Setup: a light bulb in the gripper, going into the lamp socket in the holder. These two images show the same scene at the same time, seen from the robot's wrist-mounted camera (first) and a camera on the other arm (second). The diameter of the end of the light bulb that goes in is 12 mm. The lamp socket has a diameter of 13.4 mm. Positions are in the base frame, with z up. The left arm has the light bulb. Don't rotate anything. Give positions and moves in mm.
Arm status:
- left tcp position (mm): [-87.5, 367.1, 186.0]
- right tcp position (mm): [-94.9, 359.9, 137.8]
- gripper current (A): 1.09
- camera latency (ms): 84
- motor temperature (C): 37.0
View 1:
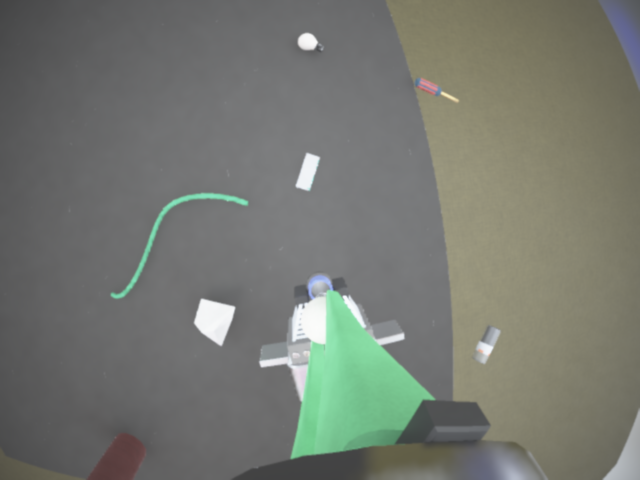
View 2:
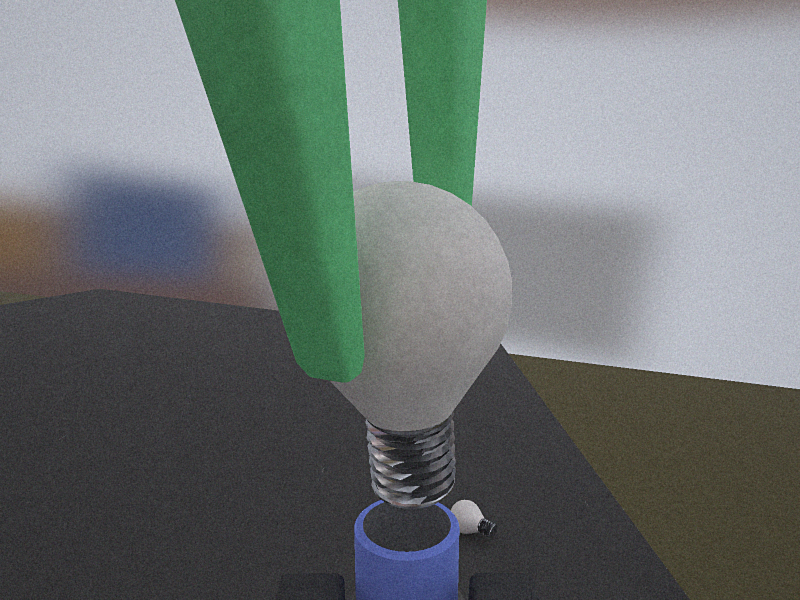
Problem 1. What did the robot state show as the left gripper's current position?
[-87.5, 367.1, 186.0]
